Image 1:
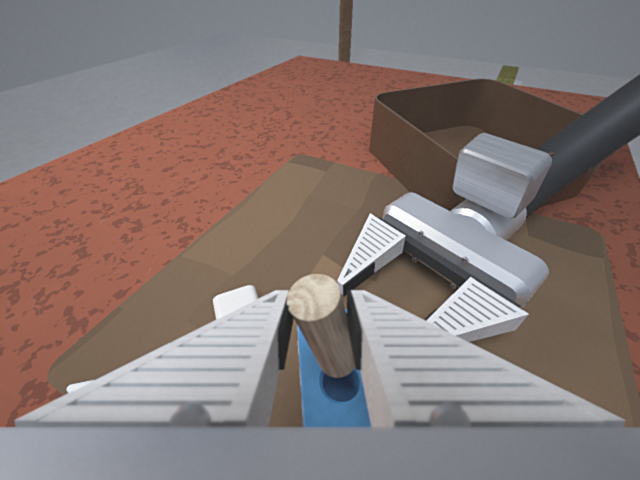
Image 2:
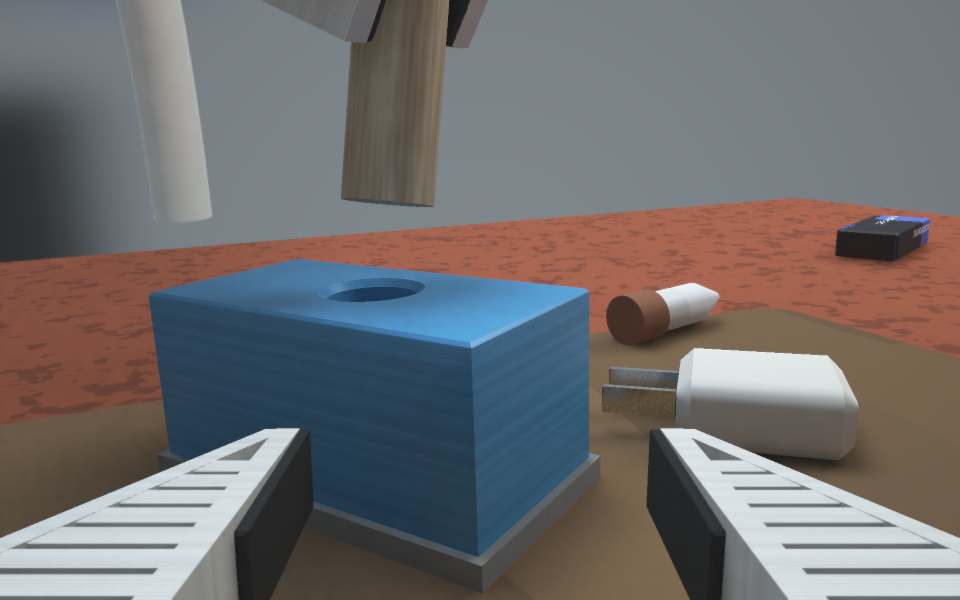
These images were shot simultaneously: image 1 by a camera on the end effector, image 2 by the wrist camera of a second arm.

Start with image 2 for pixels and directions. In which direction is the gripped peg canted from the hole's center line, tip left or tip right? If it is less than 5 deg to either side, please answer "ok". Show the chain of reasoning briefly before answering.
Tip at (387, 202)
30 mm back along its center line: (399, 40)
If it were straight, that would be at (377, 35)
The difference has a component of 21.5 px right
At about 5.5 px/mm, that's 21.5 / 5.5 = 3.9 mm
Its back end leans asin(3.9 / 30) = 7° that way, so its tip points left
So: left
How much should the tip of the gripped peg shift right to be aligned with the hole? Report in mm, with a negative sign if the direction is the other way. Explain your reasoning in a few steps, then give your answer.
Tip at (387, 202), hole at (371, 289)
Gap along the axis ≈ 16.8 mm
Pushed straight in, it lands at (392, 289)
Its miss has a component of 21.0 px right
Scale that way ≈ 5.18 px/mm
Offset = 21.0 / 5.18 = 4.1 mm
So: -4.1
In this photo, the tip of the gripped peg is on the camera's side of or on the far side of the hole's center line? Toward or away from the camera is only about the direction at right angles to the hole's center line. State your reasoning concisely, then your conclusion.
Image 2: tip at (387, 202), hole at (371, 289)
Image 1: tip at (337, 356), hole at (341, 380)
Let g be the gap along the axis, d the offset away from image 2's camera, and s the offset to the right in image 2
s ≈ 4.1 mm
In image 2 it looks 16.1 mm out along the axis: 0.98 g + 0.21 d = 16.1
In image 1 it looks 9.1 mm out along the axis: 0.34 g - 0.78 d + 0.52 s = 9.1
Solving: g = 16.8 mm, d = -1.6 mm
So: camera's side
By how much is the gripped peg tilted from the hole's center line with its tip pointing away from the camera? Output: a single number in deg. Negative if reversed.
-8
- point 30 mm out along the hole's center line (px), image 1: (344, 351)
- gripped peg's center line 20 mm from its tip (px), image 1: (329, 335)
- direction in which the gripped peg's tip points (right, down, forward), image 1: [0.21, 0.68, 0.70]
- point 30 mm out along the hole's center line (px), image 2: (361, 131)
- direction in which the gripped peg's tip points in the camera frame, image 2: [-0.08, 0.99, 0.07]
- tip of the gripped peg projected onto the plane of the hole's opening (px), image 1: (336, 371)
